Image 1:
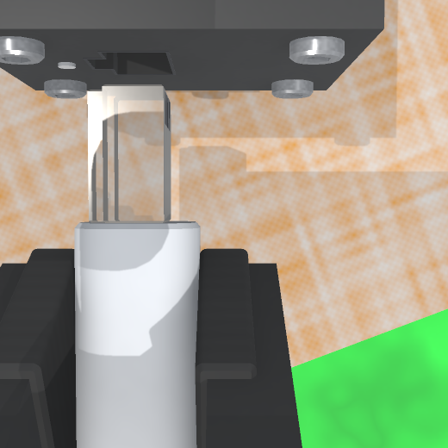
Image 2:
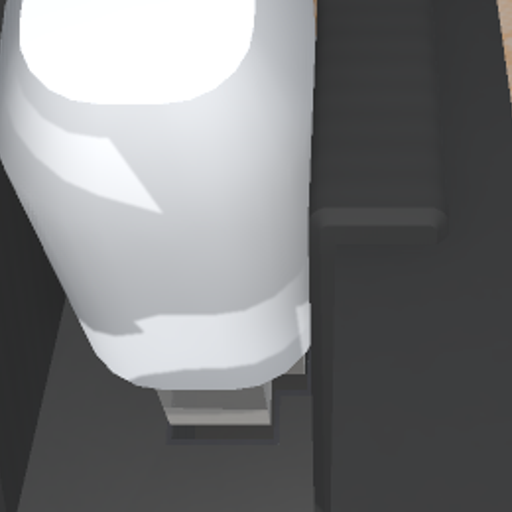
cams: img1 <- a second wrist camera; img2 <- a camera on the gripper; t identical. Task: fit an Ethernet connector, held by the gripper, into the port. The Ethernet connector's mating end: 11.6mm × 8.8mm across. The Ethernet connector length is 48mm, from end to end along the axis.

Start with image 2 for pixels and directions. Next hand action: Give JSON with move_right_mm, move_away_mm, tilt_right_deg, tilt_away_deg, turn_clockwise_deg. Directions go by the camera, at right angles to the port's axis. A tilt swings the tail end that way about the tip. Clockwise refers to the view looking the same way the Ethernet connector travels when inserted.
{"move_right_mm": -0.1, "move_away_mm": 0.1, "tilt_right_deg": 0, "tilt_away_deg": 0, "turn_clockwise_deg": 0}
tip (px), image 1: [138, 93]
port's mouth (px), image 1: [139, 63]
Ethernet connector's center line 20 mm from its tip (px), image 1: [139, 264]
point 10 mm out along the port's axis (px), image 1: [140, 150]
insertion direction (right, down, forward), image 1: [0.00, -1.00, -0.05]
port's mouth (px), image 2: [226, 351]
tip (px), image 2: [224, 338]
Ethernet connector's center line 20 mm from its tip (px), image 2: [198, 232]
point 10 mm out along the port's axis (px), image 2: [215, 306]
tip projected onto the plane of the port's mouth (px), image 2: [228, 353]
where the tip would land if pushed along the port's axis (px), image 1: [138, 63]
